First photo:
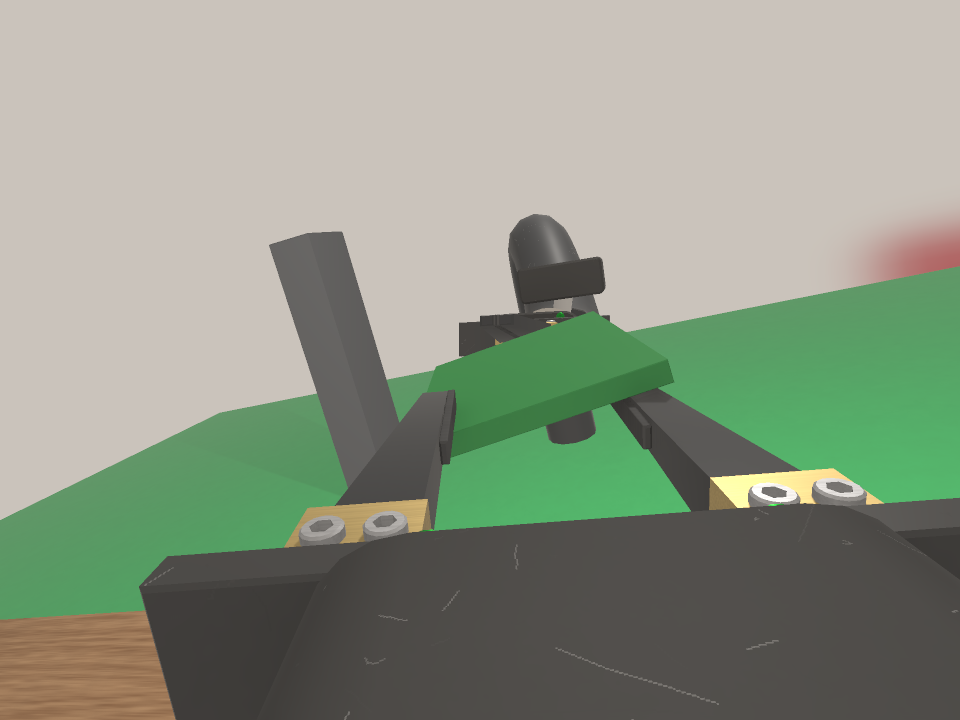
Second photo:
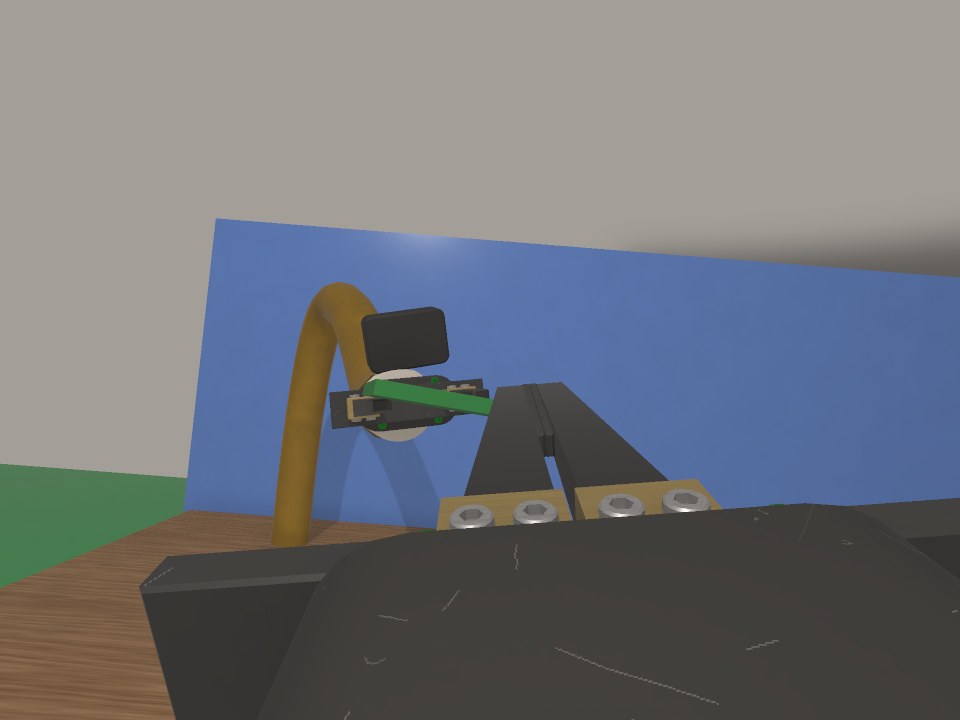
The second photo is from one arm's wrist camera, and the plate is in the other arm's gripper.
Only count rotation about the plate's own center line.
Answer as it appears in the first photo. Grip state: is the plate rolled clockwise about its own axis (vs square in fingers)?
no
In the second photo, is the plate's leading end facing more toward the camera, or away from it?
toward
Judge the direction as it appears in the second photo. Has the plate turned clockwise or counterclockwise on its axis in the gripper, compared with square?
clockwise
